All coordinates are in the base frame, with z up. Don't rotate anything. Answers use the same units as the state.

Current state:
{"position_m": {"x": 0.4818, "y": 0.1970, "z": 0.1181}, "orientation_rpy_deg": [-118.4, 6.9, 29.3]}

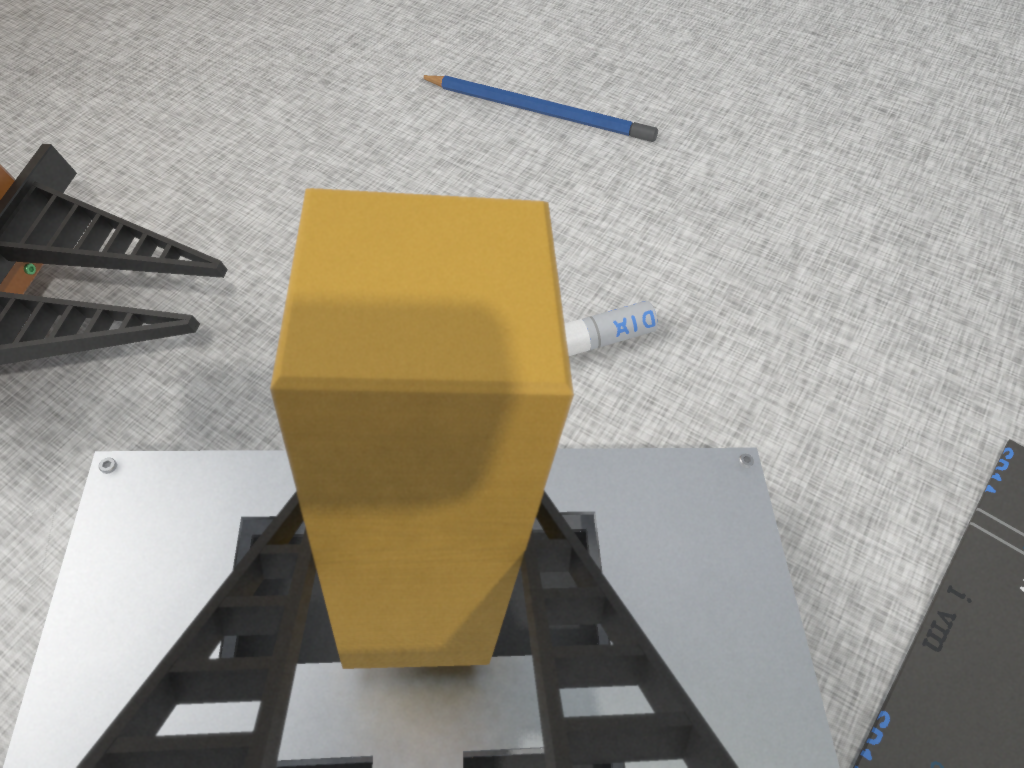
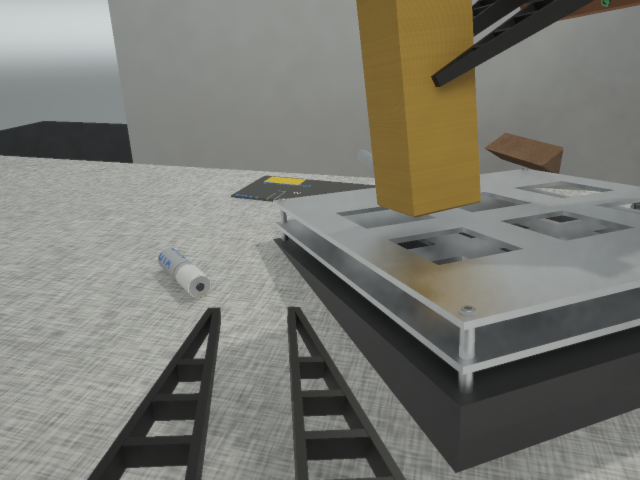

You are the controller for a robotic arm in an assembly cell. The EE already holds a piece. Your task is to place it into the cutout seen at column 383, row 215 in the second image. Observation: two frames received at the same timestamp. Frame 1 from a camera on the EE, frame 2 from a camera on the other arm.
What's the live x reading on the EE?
0.4818 m
